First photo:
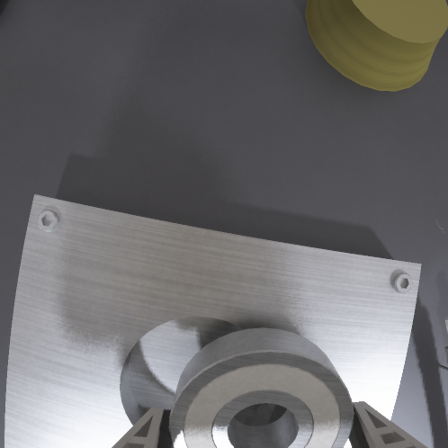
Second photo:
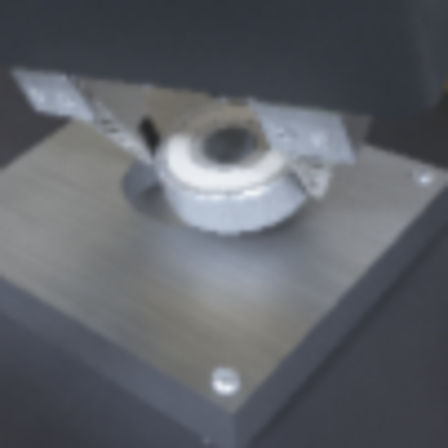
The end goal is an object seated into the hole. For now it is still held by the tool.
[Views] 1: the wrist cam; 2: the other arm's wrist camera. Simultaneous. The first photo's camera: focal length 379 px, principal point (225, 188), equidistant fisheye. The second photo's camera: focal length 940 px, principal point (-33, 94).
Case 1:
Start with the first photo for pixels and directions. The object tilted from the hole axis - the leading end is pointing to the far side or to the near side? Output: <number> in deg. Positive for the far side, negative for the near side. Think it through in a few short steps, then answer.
If it were straight, the object would be seen about 24° from end-on
It's seen about 32° from end-on
Its rear end leans 32 - 24 = 8° to the far side, so its leading end points to the near side
=> -8
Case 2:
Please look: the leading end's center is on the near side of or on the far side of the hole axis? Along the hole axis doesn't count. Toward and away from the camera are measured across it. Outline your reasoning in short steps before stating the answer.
The first photo: leading end at (258, 401), hole at (198, 392)
The second photo: leading end at (237, 179), hole at (192, 181)
Let g be the gap along the axis, d the offset away from the first photo's camera, and s the offset to the right in the first photo
s ≈ 12.7 mm
In the first photo it looks 2.6 mm out along the axis: 0.36 g + 0.92 d - 0.18 s = 2.6
In the second photo it looks 0.1 mm out along the axis: 0.8 g - 0.57 d - 0.18 s = 0.1
Solving: g = 5.3 mm, d = 3.2 mm
=> far side
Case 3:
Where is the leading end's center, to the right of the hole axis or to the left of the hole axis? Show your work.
Leading end at (258, 401), hole at (198, 392)
Gap along the axis ≈ 5.3 mm
Pushed straight in, it lands at (255, 393)
Its miss has a component of 54.8 px right
Scale that way ≈ 4.31 px/mm
Offset = 54.8 / 4.31 = 12.7 mm
=> right
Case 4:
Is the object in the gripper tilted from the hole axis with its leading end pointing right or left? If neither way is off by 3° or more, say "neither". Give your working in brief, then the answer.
Leading end at (258, 401)
10 mm back along its center line: (262, 427)
If it were straight, that would be at (266, 420)
The difference has a component of 5.2 px left
At about 5.09 px/mm, that's 5.2 / 5.09 = 1.0 mm
Its rear end leans asin(1.0 / 10) = 6° that way, so its leading end points right
=> right
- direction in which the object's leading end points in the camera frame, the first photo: [0.00, 0.01, 1.00]
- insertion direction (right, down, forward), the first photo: [-0.07, 0.17, 0.98]
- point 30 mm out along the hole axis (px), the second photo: (185, 85)
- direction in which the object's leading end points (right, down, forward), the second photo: [0.33, 0.77, 0.55]
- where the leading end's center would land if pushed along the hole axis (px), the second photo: (238, 195)
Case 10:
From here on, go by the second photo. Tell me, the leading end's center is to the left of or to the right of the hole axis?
right
